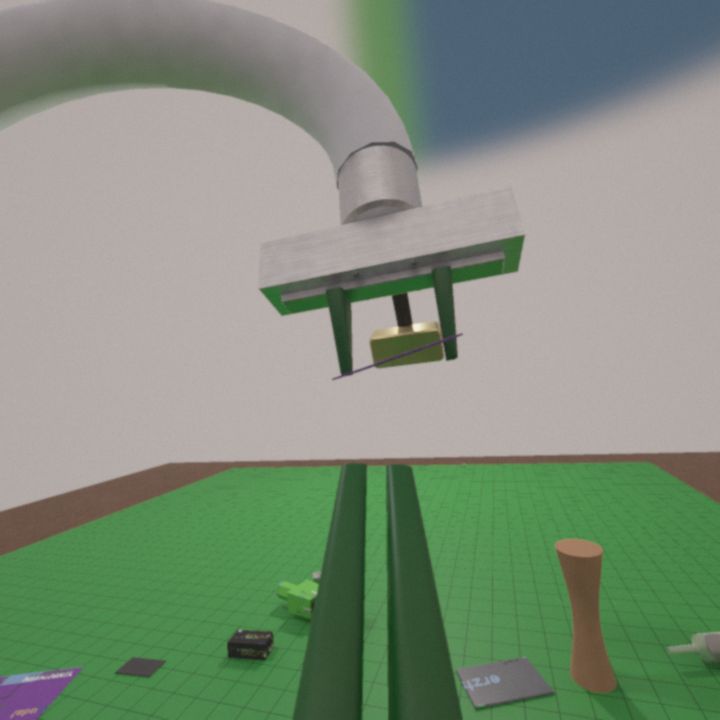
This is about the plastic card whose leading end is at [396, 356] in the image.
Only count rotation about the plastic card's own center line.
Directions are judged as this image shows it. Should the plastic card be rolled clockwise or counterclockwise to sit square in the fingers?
clockwise
